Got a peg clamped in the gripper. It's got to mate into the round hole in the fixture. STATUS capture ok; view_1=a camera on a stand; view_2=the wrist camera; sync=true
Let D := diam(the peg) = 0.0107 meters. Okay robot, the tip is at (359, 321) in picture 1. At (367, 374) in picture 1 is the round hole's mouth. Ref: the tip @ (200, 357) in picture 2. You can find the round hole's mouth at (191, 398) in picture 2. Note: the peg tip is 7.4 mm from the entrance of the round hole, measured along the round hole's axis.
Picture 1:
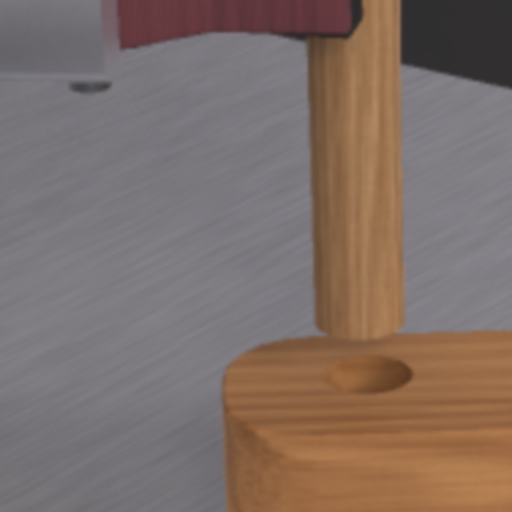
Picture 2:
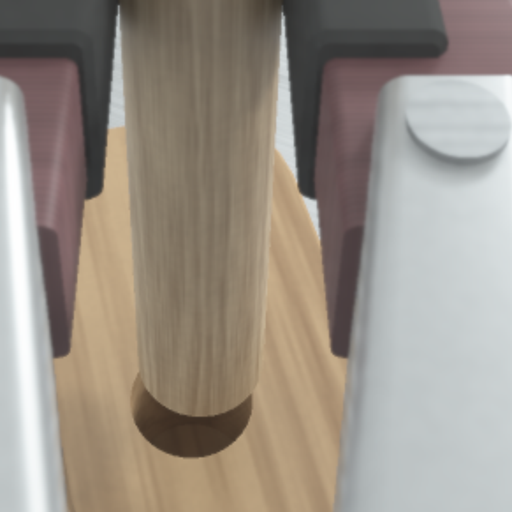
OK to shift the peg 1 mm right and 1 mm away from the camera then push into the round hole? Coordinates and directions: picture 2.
No. That move goes the wrong way. Shift the peg 1 mm left and 1 mm away from the camera. Then push it straight in.
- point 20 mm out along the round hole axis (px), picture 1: (364, 222)
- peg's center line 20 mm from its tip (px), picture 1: (356, 166)
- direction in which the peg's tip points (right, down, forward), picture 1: [-0.01, 0.91, 0.42]
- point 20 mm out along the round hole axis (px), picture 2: (190, 259)
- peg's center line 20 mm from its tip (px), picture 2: (200, 204)
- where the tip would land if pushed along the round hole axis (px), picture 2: (200, 405)
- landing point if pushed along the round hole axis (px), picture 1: (361, 377)
